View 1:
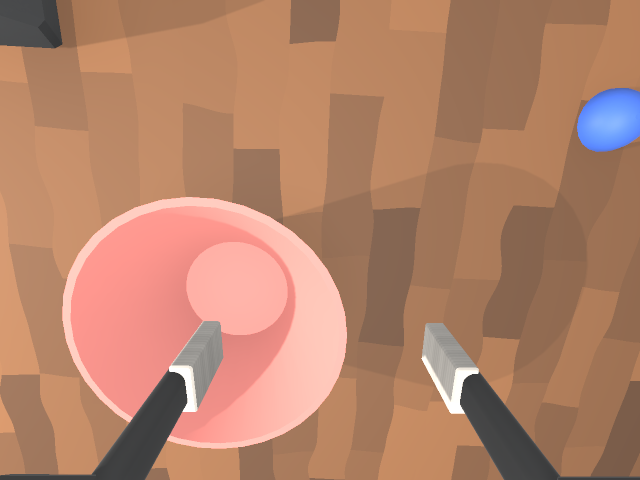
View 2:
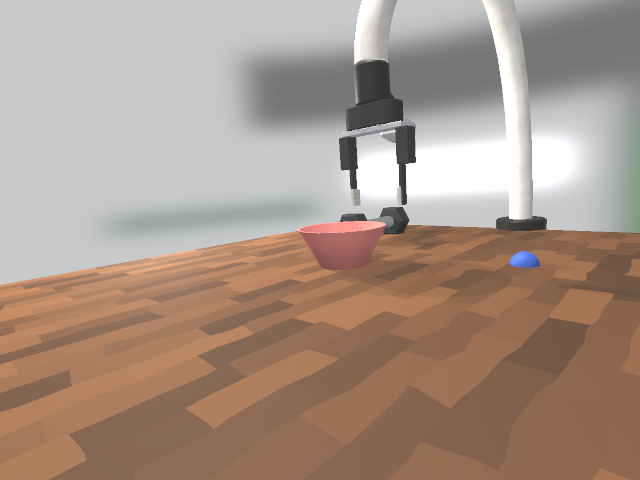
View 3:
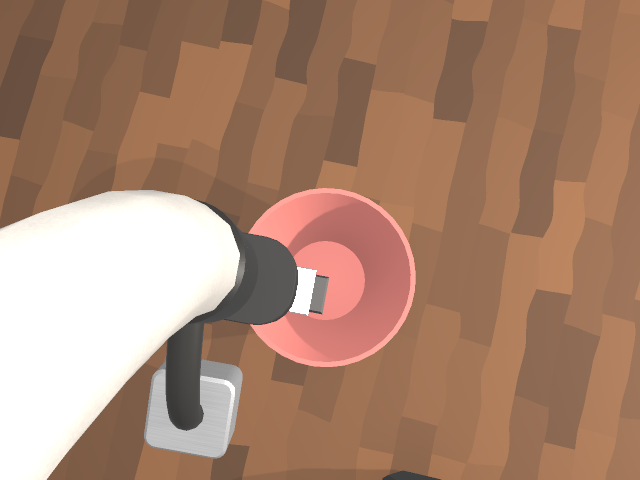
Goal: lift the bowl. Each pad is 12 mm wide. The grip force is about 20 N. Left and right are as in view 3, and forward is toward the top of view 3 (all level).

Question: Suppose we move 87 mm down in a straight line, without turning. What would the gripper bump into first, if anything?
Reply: The bowl
